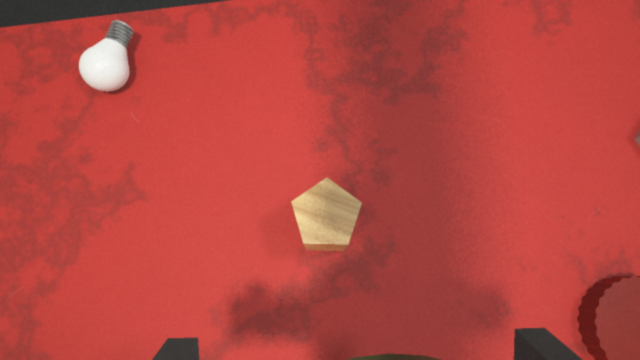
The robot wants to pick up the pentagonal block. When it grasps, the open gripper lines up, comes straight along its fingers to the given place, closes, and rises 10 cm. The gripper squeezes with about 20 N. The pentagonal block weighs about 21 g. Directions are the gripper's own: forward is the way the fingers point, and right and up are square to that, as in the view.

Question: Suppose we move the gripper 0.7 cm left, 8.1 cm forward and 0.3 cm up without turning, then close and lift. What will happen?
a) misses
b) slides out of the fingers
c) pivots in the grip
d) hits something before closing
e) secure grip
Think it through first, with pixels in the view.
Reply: Open fingertips: [233, 262] and [420, 256]
Their height above the table: 3.4 cm
Way in: clear.
Between the pads: nothing. They close 0.1 cm to the side of it.
Answer: a
